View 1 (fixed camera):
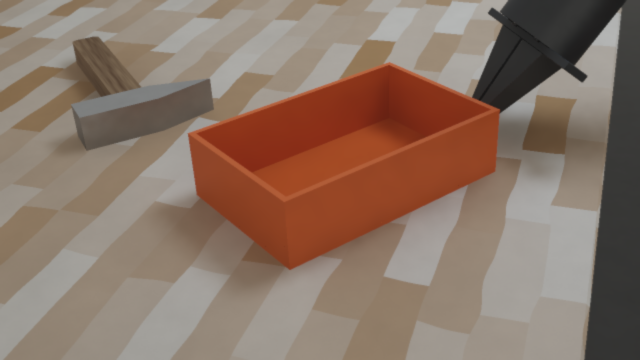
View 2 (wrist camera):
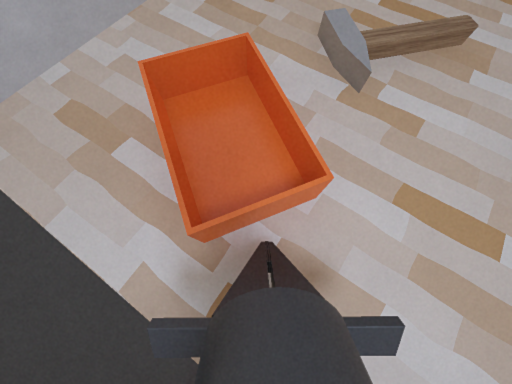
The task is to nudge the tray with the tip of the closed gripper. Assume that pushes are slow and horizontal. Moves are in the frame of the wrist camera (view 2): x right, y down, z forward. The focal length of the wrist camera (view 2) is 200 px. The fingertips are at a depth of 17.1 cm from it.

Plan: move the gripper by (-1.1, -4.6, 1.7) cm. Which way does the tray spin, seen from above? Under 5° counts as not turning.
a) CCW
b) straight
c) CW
b
